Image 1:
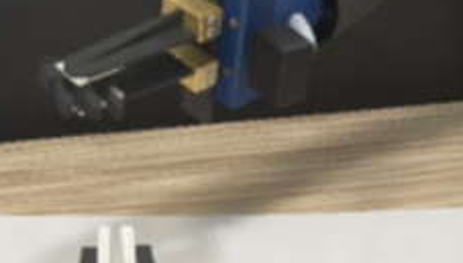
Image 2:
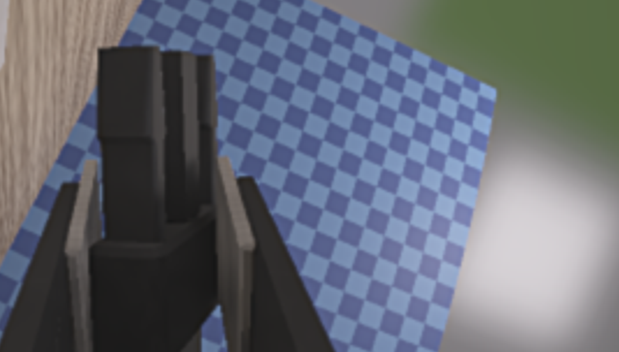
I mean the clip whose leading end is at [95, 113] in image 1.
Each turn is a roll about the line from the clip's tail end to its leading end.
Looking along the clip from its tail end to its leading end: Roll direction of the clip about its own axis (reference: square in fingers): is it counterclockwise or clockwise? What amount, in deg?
counterclockwise, 19 degrees
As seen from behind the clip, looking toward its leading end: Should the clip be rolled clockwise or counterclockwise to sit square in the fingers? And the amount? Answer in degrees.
clockwise, 19 degrees
